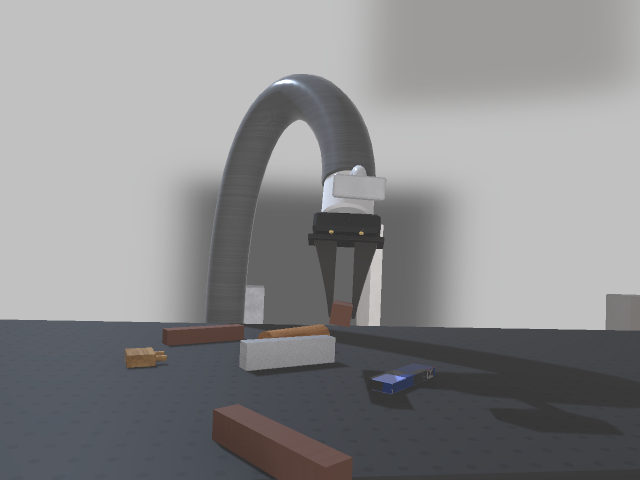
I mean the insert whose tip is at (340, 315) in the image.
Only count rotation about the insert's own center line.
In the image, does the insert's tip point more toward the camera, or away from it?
Toward

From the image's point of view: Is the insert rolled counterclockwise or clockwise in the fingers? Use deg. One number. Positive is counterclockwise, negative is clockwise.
-7

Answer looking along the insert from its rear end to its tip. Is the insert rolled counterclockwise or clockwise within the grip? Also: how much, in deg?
7 degrees counterclockwise
